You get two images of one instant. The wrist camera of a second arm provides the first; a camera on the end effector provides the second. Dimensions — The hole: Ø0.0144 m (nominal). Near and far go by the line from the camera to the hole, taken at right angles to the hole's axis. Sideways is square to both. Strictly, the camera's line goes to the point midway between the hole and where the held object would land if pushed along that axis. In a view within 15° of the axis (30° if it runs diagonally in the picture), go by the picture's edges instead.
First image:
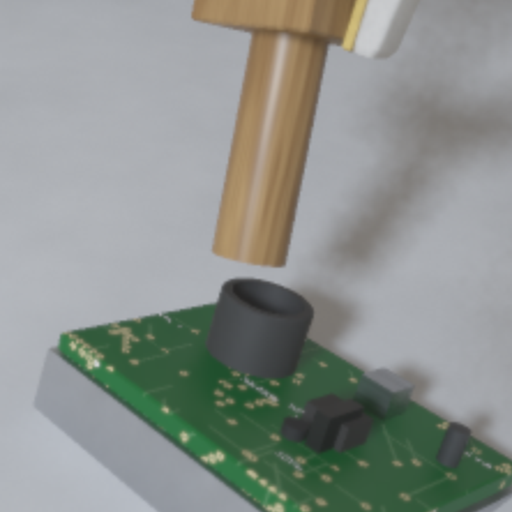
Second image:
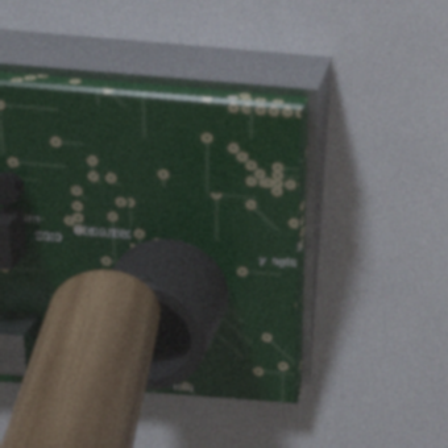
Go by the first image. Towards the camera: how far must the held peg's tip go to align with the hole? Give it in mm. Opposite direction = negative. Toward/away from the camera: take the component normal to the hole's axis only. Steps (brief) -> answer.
The first image: leading end at [248, 258], hole at [268, 297]
The second image: leading end at [105, 312], hole at [142, 338]
Let g be the gap along the axis, d the offset away from the first image's camera, and s the offset to the right in the first image
s ≈ -5.6 mm
In the first image it looks 6.0 mm out along the axis: 0.93 g + 0.37 d + 0.01 s = 6.0
In the second image it looks -5.9 mm across the axis (right is positive): 0.87 d - 0.49 s = -5.9
Solving: g = 10.5 mm, d = -9.9 mm
=> -9.9
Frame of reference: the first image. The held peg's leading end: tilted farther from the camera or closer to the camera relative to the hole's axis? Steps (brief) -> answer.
If it were straight, the held peg would be seen about 70° from end-on
It's seen about 81° from end-on
Its back end leans 81 - 70 = 11° farther from the camera, so its leading end points closer to the camera
=> Closer
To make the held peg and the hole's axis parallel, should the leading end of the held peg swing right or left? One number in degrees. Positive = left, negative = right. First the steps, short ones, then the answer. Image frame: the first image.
Leading end at [248, 258]
30 mm back along its center line: [279, 97]
If it were straight, that would be at [293, 104]
The difference has a component of 16.5 px left
At about 5.7 px/mm, that's 16.5 / 5.7 = 2.9 mm
Its back end leans asin(2.9 / 30) = 6° that way, so its leading end points right
=> 6
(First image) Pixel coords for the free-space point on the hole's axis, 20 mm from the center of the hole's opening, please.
[296, 203]
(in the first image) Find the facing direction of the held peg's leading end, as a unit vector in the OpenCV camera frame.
[-0.16, 0.98, 0.14]
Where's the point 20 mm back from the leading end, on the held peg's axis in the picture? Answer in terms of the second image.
[74, 426]
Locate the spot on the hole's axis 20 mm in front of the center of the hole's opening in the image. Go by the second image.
[87, 431]
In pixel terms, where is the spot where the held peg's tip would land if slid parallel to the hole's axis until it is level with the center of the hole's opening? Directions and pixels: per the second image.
[133, 270]
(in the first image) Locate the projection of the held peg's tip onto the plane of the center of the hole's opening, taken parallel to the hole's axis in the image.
[234, 307]
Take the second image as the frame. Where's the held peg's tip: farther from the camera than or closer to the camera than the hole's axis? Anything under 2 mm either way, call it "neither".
Closer
